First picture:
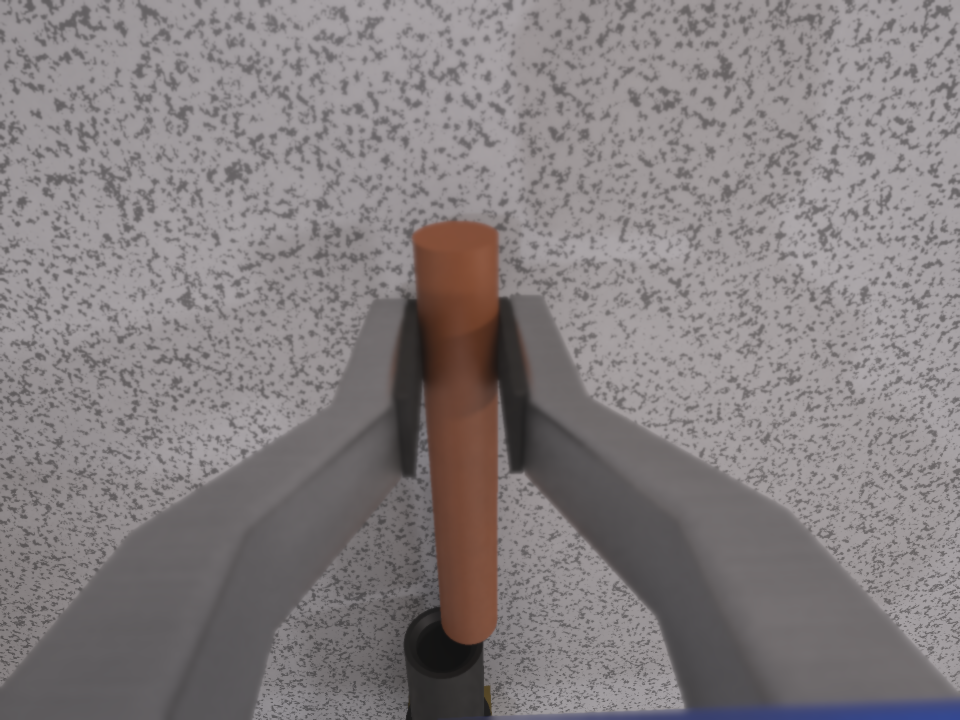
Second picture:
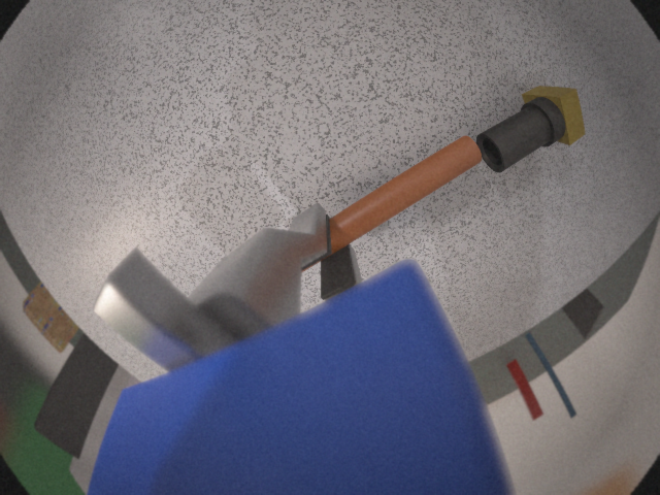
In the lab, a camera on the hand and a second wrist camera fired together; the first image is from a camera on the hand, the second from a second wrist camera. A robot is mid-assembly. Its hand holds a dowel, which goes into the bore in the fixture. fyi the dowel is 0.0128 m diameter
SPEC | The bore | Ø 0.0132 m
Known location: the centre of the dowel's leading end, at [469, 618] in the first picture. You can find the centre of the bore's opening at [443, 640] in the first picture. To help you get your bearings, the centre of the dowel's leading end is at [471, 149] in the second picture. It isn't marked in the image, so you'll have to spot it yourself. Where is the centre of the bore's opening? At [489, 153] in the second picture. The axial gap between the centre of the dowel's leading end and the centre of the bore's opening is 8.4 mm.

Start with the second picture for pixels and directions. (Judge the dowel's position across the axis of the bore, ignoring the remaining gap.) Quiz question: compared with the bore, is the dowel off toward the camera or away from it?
Toward it
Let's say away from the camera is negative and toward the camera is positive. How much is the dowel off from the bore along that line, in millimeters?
+3 mm
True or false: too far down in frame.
False
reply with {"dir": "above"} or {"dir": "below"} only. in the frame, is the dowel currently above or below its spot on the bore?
{"dir": "above"}
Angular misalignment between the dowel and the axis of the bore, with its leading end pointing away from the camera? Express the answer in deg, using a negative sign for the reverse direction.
1.0
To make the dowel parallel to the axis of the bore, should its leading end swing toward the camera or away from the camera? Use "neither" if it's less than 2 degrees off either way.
neither
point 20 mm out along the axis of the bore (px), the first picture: [440, 584]
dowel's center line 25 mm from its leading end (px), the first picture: [466, 543]
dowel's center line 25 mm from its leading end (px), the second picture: [424, 178]
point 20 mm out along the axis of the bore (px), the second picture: [455, 174]
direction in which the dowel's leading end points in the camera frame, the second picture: [0.82, -0.51, -0.25]
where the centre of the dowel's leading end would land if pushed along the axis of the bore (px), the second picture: [486, 140]
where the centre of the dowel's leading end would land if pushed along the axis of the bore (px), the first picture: [469, 641]
